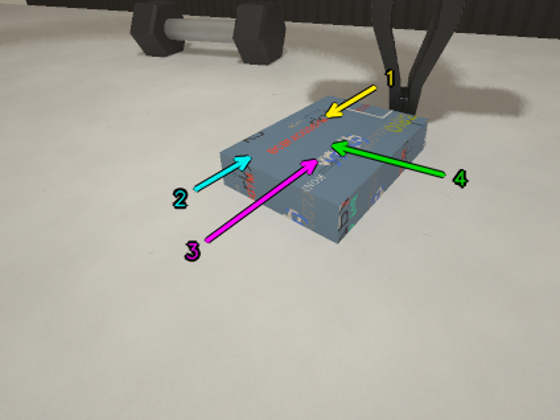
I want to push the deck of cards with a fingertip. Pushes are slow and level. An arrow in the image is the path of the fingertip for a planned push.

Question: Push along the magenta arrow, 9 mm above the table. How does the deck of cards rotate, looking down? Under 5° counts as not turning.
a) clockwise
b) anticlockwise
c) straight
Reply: c

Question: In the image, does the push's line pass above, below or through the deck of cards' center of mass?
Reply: Through it

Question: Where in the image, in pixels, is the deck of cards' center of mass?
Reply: (331, 150)

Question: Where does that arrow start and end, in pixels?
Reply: From (207, 240) to (314, 161)
